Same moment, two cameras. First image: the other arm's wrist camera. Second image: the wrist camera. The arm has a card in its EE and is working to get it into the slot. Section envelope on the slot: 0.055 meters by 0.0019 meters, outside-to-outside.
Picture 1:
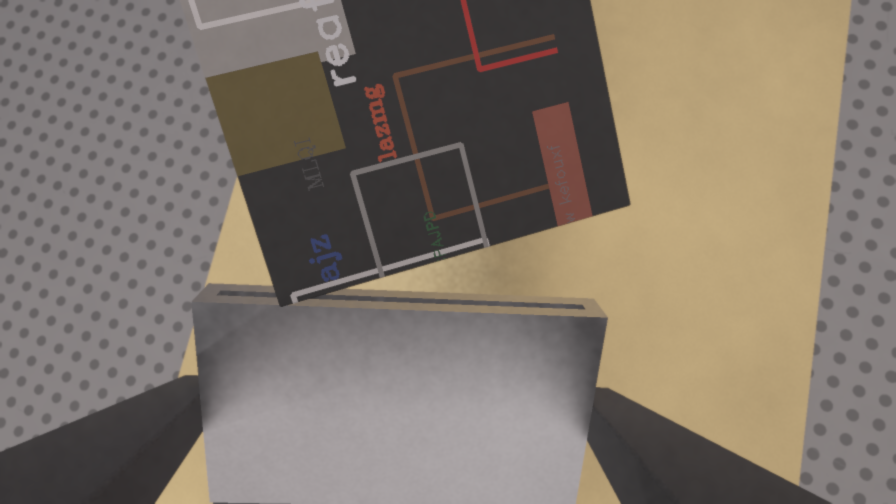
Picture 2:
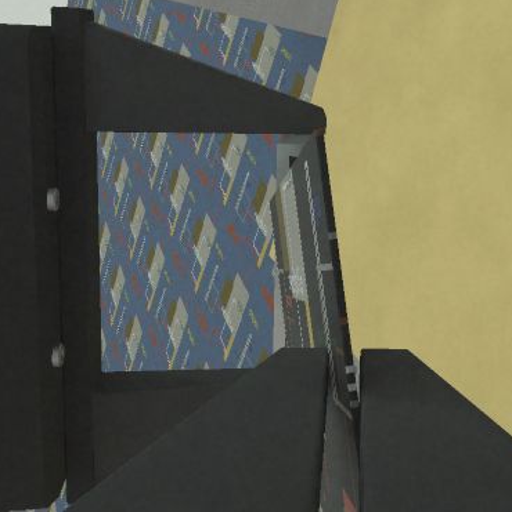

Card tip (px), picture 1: (462, 254)
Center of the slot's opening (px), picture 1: (405, 300)
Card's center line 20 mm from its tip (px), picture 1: (427, 118)
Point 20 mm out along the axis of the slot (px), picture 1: (410, 167)
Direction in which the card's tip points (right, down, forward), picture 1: [0.25, 0.95, 0.18]
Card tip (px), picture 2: (286, 328)
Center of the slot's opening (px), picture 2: (290, 280)
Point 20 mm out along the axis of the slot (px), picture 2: (282, 312)
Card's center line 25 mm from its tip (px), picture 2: (297, 337)
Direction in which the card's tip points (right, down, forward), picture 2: [-0.25, 0.13, 0.96]
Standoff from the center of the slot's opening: 0.77 cm
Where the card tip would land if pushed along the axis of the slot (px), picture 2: (289, 315)
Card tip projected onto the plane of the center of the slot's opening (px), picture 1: (458, 302)

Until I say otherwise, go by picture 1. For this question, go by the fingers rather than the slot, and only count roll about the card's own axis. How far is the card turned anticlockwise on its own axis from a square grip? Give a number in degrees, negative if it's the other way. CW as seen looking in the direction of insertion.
10

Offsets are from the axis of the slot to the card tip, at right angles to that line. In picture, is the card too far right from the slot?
Yes

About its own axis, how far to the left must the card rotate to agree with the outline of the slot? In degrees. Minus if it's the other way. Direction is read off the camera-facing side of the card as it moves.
8

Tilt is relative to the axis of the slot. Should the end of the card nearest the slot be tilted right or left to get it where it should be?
left

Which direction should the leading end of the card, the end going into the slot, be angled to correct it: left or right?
left

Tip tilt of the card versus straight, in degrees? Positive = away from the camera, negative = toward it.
-8°

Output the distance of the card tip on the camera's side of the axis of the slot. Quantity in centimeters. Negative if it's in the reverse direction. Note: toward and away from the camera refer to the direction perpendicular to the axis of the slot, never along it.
-0.04

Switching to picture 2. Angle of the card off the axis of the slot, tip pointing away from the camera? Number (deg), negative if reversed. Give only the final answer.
19

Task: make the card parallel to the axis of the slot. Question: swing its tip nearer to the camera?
Yes

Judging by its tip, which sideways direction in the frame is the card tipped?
Left

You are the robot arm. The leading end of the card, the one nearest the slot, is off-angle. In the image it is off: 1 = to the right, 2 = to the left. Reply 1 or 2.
2
